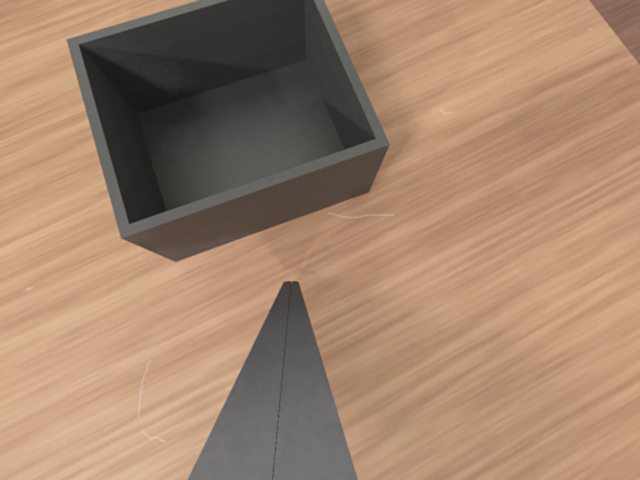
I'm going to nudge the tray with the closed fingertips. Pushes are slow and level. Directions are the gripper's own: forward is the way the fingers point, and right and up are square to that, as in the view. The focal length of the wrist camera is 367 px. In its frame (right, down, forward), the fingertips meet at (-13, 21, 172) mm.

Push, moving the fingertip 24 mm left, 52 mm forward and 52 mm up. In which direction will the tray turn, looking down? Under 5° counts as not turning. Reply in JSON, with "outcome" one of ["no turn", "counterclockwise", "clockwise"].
{"outcome": "no turn"}

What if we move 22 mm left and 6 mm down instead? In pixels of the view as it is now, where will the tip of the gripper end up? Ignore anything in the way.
(246, 295)

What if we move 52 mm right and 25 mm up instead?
(408, 240)
